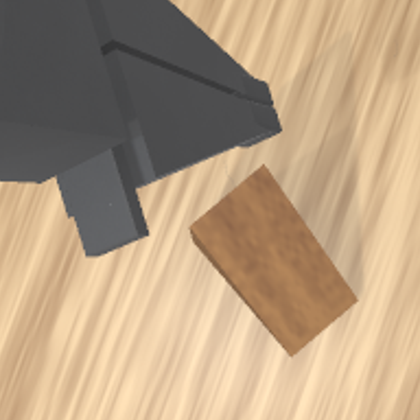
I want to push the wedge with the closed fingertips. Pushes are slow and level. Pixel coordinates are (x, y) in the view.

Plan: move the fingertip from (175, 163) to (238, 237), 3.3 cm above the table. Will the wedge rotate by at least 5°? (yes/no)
yes
